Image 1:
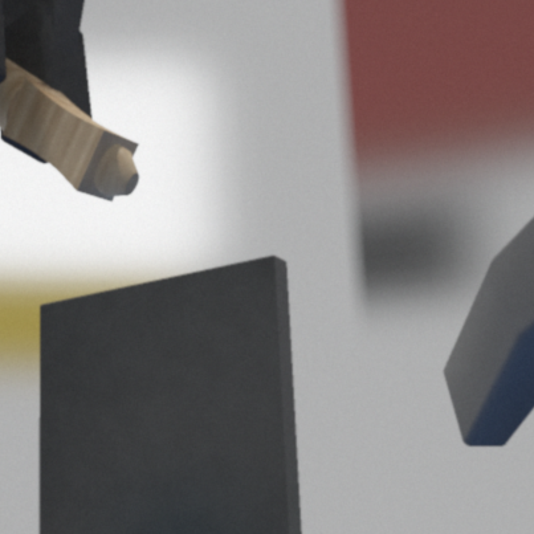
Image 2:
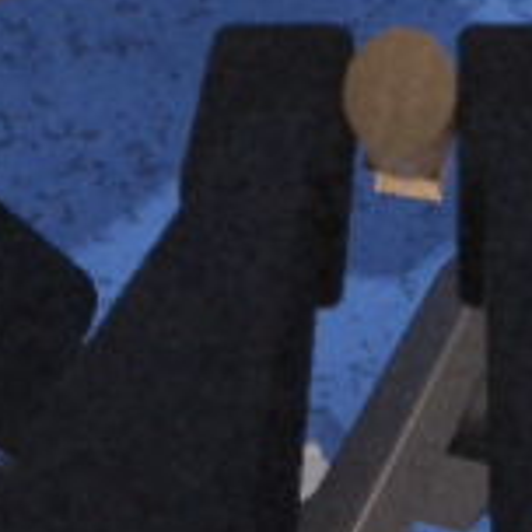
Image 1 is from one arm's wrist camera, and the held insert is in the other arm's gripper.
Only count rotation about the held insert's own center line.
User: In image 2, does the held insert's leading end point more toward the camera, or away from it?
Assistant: away
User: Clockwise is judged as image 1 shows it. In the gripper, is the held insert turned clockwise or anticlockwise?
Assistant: anticlockwise
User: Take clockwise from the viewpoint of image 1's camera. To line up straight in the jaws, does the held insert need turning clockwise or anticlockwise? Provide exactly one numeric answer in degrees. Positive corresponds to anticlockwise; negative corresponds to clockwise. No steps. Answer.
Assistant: -10
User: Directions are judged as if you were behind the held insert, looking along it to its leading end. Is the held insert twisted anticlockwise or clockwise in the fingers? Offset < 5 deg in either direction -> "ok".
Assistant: clockwise
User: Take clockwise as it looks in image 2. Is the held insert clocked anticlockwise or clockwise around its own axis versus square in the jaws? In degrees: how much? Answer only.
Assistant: clockwise, 10 deg
